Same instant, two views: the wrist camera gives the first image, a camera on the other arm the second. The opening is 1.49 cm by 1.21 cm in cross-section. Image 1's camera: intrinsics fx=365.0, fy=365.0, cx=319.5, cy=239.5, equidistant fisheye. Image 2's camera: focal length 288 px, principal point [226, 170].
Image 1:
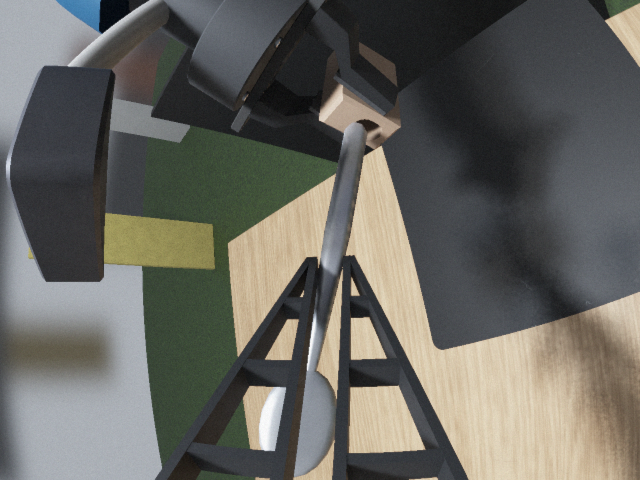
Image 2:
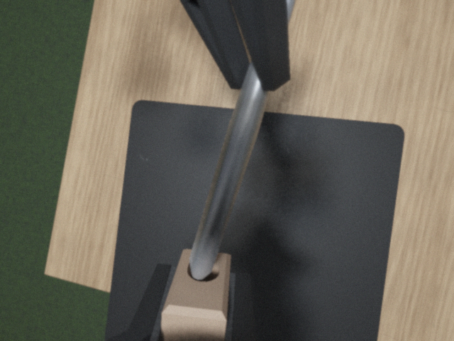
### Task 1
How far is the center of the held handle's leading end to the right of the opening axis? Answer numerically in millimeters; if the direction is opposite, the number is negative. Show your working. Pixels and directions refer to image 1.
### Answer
Leading end at [357, 126], opening at [367, 130]
Gap along the axis ≈ 3.0 mm
Pushed straight in, it lands at [357, 121]
Its miss has a component of 10.0 px left
Scale that way ≈ 2.13 px/mm
Offset = 10.0 / 2.13 = 4.7 mm
So: -4.7

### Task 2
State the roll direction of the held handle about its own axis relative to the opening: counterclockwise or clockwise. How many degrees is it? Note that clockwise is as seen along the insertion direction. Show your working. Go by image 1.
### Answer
Across its leading end, its midline runs from [350, 124] to [363, 127]
Matched to the opening, that would run from [351, 122] to [362, 129]
So it's rolled about 20° counterclockwise
So: counterclockwise, 20°

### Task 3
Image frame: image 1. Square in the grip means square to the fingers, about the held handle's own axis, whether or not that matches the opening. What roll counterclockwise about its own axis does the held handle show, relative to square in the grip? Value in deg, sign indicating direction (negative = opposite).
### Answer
-17

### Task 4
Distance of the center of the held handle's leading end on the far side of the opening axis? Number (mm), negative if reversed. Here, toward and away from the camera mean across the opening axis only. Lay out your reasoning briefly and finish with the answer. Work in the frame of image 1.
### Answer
Image 1: leading end at [357, 126], opening at [367, 130]
Image 2: leading end at [197, 273], opening at [203, 268]
Let g be the gap along the axis, d the offset away from image 1's camera, and s the offset to the right in image 1
s ≈ -4.7 mm
In image 1 it looks -1.8 mm out along the axis: 0.68 g + 0.73 d + 0.01 s = -1.8
In image 2 it looks -2.0 mm across the axis (right is positive): 0.86 d - 0.51 s = -2.0
Solving: g = 2.9 mm, d = -5.1 mm
So: -5.1

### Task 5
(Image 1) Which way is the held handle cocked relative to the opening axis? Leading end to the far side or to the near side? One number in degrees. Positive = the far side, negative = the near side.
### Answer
-9

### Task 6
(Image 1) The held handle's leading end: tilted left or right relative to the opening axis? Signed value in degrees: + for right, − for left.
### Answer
7

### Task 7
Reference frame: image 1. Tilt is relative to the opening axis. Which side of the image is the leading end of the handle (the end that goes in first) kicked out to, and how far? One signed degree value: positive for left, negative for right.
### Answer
-7°
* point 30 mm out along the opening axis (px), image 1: [366, 178]
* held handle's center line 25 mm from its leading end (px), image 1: [348, 171]
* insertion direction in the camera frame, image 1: [0.09, -0.87, 0.49]
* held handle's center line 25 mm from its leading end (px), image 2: [217, 212]
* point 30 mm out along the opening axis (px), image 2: [210, 195]
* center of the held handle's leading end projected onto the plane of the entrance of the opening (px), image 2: [197, 279]

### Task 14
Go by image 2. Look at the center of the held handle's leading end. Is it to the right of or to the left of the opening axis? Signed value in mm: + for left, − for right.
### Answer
2.1

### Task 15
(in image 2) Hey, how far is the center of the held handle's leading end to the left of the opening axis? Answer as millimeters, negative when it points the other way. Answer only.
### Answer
2.1
